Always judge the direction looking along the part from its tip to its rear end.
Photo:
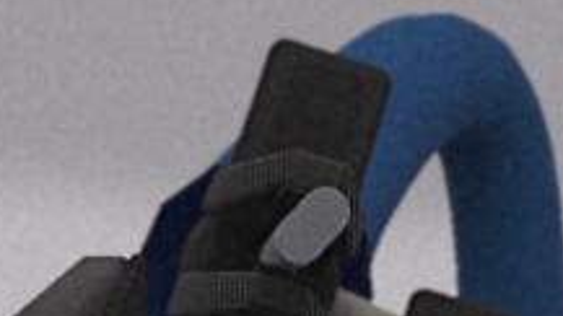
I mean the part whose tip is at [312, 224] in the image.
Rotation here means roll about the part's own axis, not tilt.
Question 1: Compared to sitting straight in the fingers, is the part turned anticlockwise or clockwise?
Clockwise
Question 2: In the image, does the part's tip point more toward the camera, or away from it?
Toward
